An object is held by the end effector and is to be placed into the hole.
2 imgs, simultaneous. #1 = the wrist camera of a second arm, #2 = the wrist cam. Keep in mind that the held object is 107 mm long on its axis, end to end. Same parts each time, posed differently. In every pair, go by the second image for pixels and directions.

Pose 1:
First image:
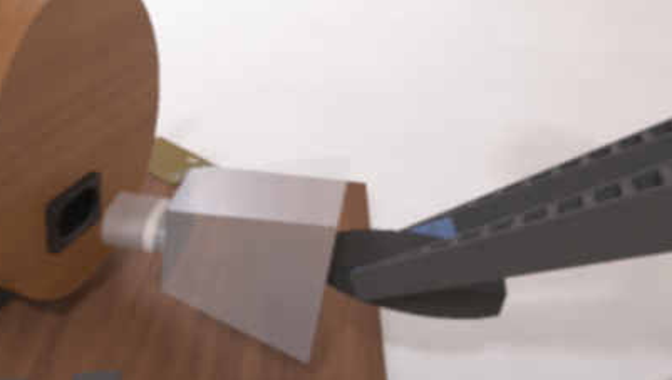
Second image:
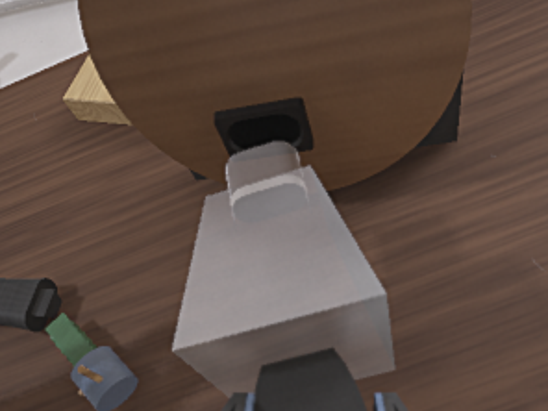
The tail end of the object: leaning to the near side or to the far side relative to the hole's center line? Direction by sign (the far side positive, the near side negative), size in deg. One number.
-4
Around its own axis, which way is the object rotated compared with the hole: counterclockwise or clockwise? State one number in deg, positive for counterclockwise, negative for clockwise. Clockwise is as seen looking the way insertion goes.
0
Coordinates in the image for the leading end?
(261, 161)

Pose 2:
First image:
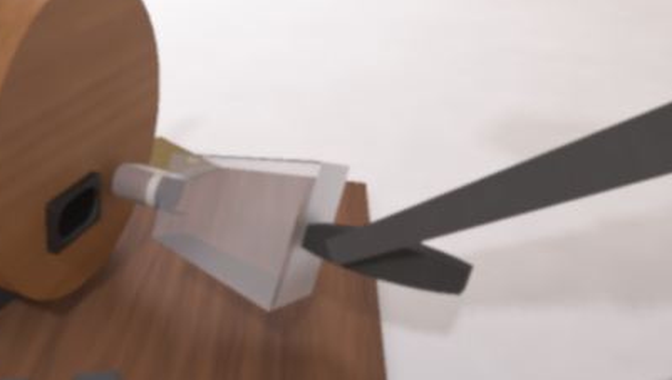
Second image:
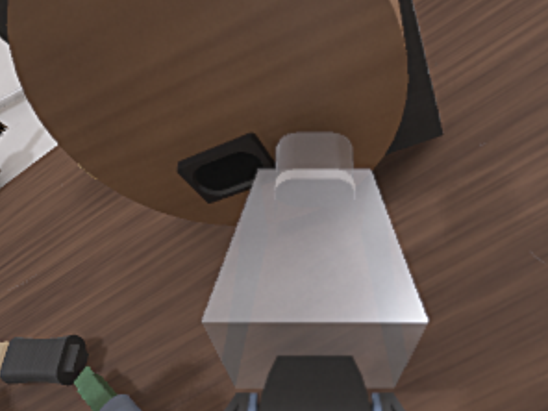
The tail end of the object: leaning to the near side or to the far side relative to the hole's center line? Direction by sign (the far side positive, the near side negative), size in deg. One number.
1
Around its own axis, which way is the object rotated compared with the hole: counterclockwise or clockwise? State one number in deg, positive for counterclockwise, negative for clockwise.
-23
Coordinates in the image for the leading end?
(314, 147)

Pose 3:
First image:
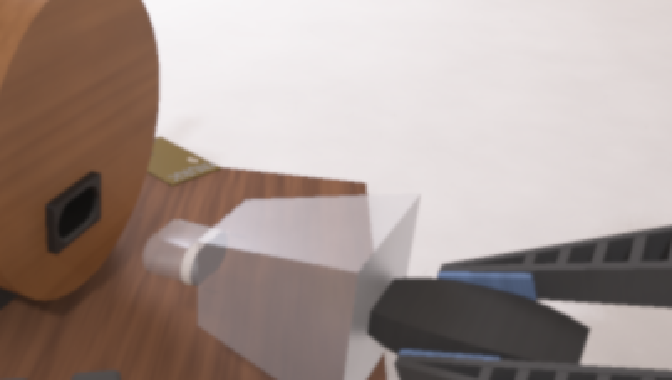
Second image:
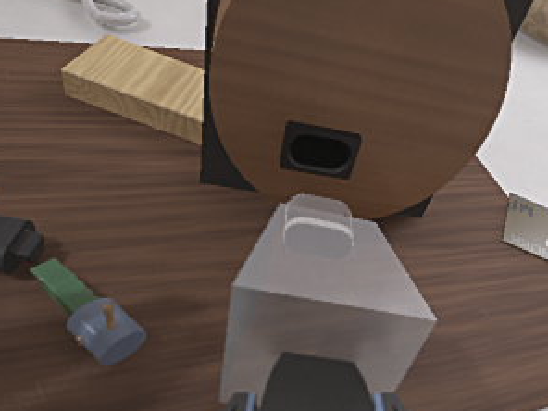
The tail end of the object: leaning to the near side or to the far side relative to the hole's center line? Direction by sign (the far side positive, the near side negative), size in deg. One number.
-6
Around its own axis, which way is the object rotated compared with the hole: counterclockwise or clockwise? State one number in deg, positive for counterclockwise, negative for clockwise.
0
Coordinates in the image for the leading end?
(318, 211)

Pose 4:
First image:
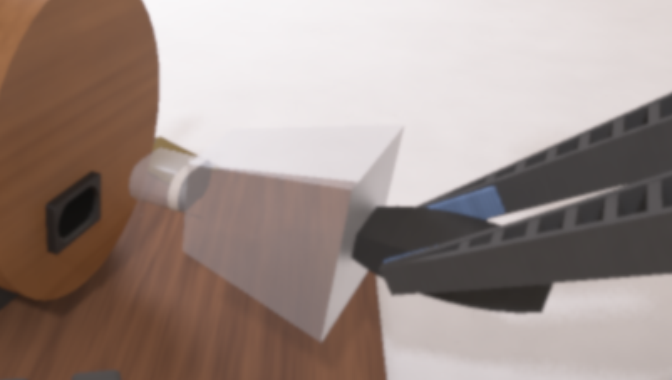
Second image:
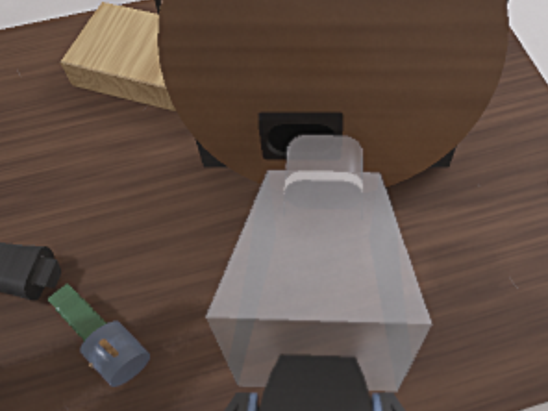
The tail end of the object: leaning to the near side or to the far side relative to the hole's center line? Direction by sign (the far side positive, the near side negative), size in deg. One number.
-1
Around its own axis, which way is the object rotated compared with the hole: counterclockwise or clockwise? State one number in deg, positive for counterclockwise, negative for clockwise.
0
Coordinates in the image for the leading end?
(325, 150)
